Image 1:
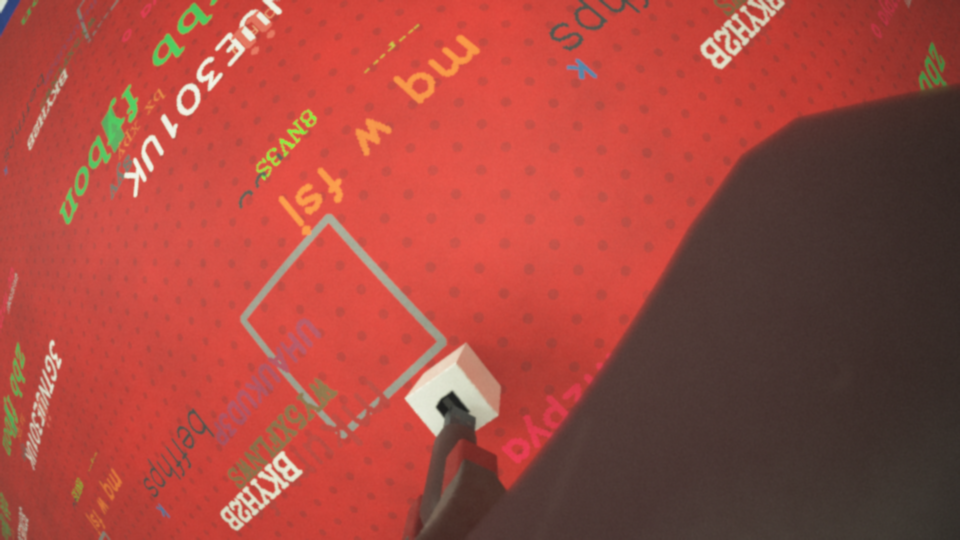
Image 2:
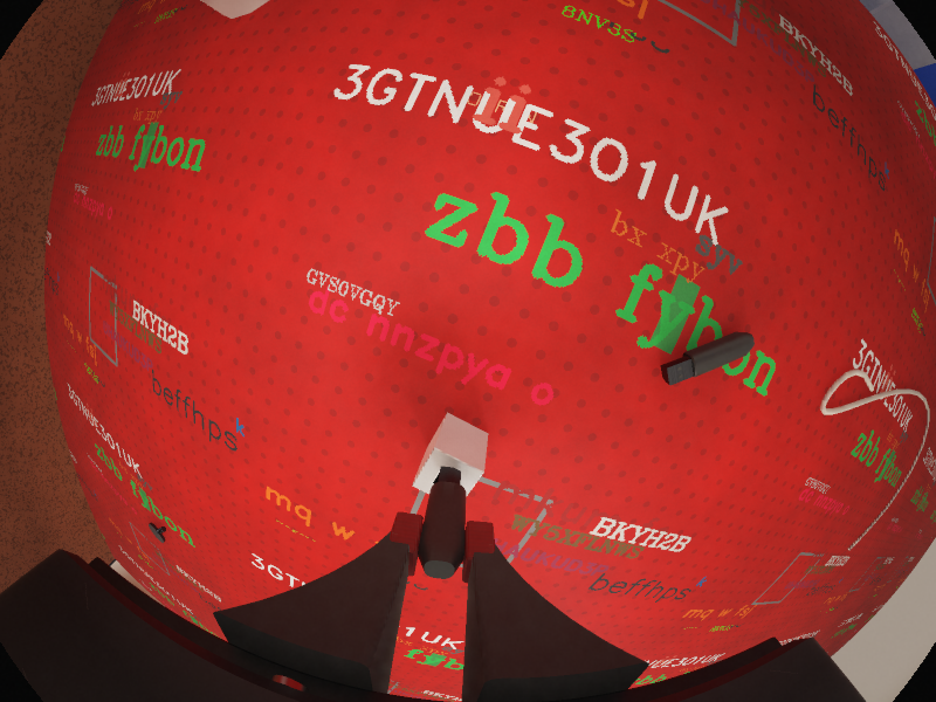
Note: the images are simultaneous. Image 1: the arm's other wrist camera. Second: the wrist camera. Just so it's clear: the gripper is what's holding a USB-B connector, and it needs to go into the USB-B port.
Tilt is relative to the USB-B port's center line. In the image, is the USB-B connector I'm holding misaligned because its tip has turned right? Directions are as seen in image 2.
No

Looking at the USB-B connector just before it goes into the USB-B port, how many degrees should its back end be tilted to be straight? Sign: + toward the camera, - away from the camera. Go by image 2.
-7°

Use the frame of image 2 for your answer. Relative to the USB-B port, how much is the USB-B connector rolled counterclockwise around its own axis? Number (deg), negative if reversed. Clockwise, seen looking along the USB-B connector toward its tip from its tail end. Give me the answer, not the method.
21

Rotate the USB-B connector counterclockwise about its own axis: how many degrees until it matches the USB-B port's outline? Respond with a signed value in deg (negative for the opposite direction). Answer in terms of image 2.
-21

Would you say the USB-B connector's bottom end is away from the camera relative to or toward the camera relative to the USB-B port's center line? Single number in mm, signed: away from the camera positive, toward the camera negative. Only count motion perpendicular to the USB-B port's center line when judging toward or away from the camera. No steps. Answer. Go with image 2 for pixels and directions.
-4

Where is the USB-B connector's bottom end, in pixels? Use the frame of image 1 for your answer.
(458, 419)

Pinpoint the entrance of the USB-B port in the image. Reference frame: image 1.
(451, 407)

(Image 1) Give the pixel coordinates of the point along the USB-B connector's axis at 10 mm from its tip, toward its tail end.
(455, 437)

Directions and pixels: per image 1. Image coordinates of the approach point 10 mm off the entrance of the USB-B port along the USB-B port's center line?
(446, 420)

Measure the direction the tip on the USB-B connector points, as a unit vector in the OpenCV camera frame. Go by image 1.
[0.01, -0.15, 0.99]

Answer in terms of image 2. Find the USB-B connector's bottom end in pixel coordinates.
(450, 476)

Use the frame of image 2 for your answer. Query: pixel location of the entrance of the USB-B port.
(446, 480)

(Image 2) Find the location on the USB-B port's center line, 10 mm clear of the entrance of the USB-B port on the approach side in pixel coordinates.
(442, 496)

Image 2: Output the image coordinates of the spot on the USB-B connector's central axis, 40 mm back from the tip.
(441, 551)

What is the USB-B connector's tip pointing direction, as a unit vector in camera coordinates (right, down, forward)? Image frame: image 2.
[0.01, -0.15, 0.99]

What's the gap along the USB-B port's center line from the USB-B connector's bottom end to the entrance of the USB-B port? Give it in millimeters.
2 mm

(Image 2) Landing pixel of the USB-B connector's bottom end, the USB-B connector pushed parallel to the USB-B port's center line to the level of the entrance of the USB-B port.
(451, 473)

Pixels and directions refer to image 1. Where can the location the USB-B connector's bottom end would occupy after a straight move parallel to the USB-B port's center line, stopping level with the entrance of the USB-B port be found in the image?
(458, 417)

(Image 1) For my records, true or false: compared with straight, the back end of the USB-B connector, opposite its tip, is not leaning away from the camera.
False

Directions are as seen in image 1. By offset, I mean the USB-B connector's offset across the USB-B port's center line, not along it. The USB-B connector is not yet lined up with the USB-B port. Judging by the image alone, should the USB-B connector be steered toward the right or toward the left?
Toward the left

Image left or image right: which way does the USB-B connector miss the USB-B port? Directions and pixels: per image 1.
Image right
